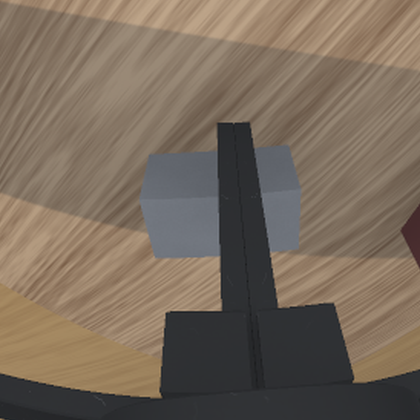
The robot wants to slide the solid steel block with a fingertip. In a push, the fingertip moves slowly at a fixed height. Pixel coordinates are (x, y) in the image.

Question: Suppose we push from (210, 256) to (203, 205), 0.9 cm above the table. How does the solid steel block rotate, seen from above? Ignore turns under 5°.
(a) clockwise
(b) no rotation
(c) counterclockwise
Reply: a
